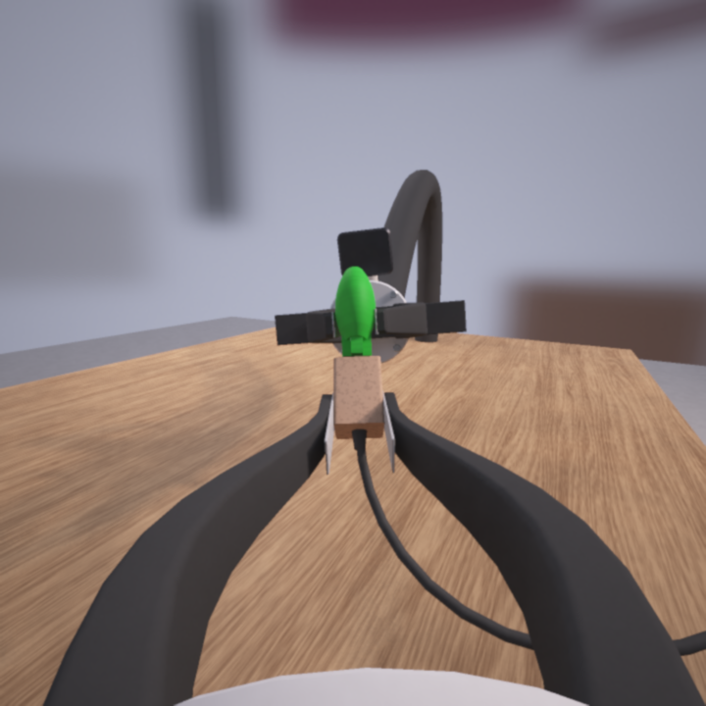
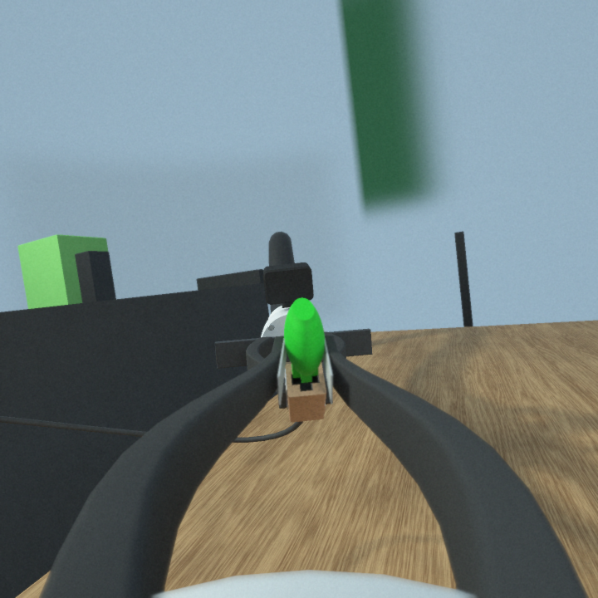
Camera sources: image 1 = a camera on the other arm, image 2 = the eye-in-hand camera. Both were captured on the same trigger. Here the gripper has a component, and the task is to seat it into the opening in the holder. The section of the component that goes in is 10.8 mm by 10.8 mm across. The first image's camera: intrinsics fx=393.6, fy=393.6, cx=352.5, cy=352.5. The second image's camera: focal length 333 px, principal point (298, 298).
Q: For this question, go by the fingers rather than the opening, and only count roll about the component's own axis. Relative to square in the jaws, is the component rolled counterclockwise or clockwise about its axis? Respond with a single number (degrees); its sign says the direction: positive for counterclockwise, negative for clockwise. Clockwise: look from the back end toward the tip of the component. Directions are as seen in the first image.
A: 7

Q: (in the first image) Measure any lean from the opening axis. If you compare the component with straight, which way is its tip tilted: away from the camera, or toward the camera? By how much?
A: Away from the camera, 11 degrees
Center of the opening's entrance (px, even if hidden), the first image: (357, 367)
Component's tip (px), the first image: (356, 357)
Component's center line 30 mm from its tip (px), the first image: (354, 284)
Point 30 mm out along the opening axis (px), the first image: (355, 300)
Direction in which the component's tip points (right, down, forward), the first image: [0.03, 0.95, -0.32]
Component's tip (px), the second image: (305, 373)
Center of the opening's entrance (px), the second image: (305, 378)
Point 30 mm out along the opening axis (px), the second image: (305, 335)
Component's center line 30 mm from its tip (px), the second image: (303, 317)
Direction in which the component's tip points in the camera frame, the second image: [0.03, 0.82, 0.57]
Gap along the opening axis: 4.1 mm
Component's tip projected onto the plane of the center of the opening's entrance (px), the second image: (305, 378)
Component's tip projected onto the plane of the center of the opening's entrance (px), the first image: (357, 367)
